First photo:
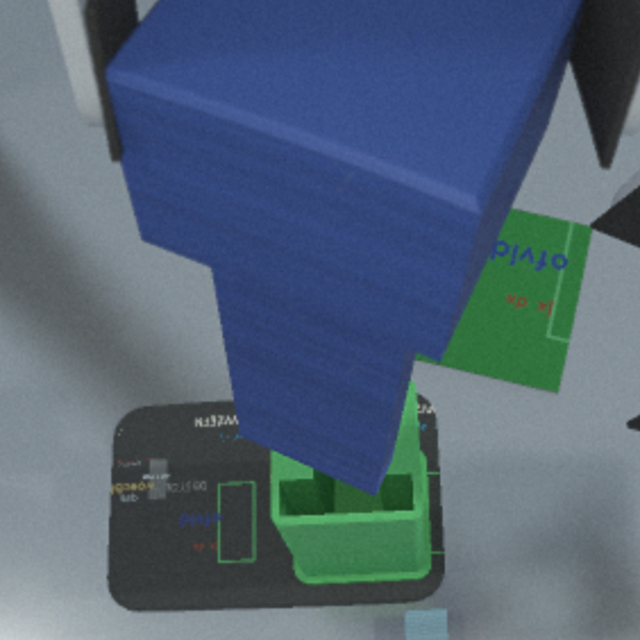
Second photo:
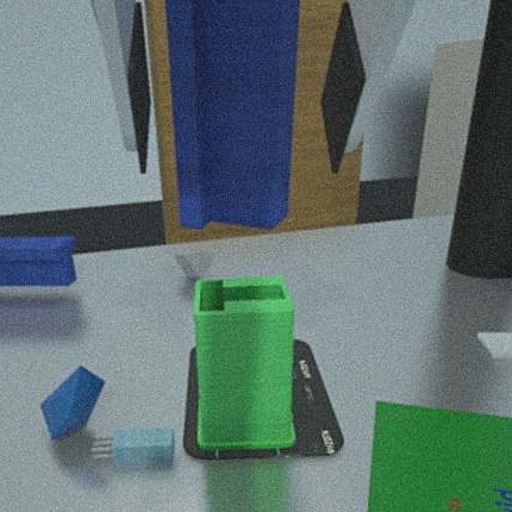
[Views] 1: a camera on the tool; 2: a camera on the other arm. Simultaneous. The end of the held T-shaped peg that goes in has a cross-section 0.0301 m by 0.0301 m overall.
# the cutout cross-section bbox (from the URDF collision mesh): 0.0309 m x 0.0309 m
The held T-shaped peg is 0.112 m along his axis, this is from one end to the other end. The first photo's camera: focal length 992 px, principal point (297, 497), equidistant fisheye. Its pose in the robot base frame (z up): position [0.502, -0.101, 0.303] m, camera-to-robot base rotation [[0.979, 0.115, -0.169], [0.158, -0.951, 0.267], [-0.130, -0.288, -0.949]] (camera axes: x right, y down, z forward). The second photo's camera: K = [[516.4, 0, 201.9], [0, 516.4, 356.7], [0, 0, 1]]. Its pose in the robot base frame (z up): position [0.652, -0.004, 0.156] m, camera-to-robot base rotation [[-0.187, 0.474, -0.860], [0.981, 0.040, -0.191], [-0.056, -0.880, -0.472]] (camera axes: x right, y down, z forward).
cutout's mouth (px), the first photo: (344, 449)
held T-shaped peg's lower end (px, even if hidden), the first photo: (338, 405)
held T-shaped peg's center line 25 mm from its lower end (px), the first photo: (341, 352)
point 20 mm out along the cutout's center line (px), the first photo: (336, 418)
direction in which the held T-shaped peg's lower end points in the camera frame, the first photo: [0.01, 0.31, 0.95]
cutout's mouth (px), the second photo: (241, 293)
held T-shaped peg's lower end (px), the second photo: (239, 218)
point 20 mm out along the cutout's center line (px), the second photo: (240, 240)
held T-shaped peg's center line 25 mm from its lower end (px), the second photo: (239, 142)
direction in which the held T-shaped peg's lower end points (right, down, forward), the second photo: [0.04, 0.82, 0.58]
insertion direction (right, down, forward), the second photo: [0.06, 0.88, 0.47]
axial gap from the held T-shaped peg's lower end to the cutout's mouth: 27.8 mm
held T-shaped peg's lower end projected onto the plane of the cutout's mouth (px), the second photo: (241, 294)
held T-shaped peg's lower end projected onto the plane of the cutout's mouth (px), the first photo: (349, 450)
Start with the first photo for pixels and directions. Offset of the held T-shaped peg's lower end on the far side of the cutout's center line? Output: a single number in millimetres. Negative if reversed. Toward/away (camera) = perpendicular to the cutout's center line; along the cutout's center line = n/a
-0.4
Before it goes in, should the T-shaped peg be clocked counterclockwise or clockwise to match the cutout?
counterclockwise
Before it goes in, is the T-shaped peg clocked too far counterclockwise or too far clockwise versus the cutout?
clockwise
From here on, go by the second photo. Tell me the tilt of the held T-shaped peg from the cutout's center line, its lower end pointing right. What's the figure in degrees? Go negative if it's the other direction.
-1
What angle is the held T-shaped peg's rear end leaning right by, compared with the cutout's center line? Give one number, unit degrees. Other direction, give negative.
1
